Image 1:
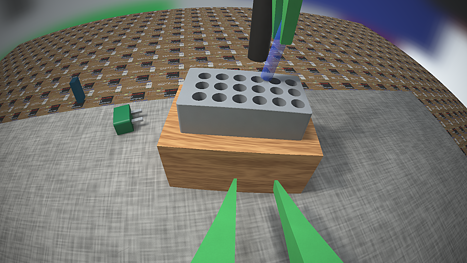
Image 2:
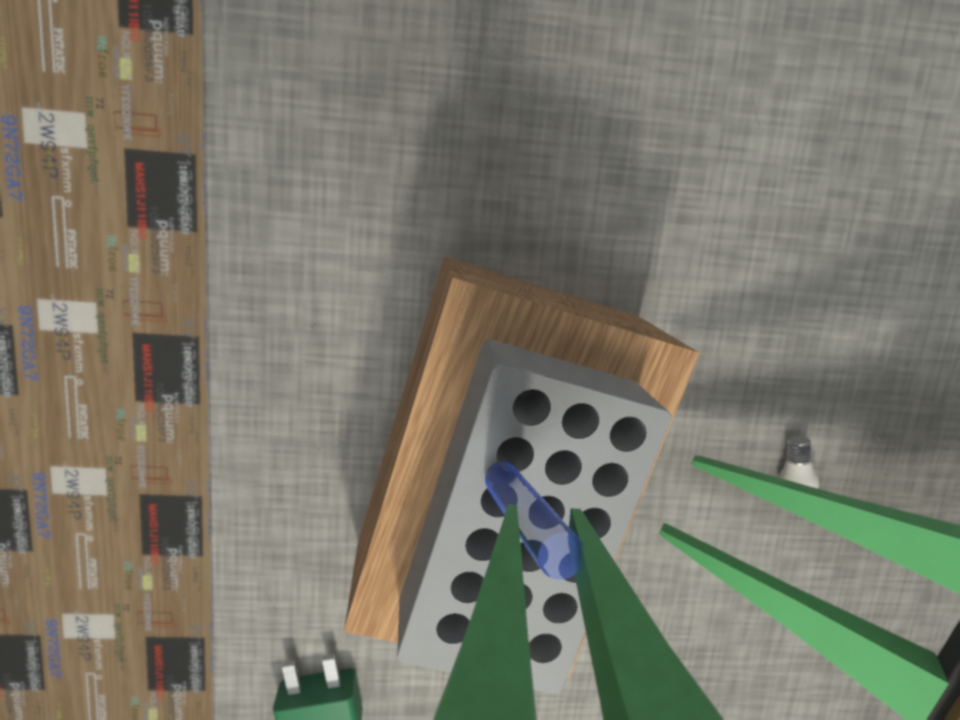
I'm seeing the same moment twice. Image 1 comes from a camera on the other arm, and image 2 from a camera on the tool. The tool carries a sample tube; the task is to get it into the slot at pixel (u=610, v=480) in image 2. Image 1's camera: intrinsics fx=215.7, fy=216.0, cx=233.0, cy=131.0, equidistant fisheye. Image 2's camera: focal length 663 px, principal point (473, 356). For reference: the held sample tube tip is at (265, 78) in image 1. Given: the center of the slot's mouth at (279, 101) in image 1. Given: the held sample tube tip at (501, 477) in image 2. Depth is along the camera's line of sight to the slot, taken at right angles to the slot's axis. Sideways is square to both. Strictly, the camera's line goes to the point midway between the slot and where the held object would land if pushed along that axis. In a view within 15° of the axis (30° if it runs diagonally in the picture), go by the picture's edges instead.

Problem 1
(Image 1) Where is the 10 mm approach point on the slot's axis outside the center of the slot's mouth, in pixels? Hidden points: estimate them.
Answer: (281, 93)

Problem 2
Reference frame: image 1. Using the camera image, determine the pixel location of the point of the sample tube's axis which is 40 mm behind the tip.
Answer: (278, 45)

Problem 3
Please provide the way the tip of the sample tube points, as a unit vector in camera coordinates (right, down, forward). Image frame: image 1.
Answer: [-0.23, 0.65, 0.72]

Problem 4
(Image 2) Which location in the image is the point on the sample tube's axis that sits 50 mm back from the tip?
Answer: (539, 527)

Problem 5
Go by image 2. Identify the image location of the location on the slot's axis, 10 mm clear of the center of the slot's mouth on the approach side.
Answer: (618, 492)

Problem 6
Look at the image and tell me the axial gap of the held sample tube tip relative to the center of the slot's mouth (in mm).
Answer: 1.1 mm

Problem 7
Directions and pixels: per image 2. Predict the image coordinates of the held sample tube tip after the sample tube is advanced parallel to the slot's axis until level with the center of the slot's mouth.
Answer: (500, 476)

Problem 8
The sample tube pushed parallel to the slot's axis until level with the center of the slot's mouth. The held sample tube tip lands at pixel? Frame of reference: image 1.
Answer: (265, 79)

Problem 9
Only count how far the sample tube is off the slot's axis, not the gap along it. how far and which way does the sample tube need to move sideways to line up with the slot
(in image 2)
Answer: 35.2 mm right

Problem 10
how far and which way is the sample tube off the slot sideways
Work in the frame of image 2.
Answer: 35.2 mm left

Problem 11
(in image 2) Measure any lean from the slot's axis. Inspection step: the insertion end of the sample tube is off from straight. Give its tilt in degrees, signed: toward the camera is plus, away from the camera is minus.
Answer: -5.8°

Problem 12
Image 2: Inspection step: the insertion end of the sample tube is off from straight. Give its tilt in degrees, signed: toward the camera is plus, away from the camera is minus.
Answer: -5.8°

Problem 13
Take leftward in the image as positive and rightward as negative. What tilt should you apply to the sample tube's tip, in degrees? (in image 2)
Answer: -8.5°

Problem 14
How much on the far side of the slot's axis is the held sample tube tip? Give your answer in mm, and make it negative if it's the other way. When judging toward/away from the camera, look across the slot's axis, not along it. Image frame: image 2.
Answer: -19.8

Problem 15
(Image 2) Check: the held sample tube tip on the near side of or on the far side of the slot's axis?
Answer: near side

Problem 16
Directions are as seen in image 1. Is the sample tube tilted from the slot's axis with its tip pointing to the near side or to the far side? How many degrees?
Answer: far side, 0.1 deg
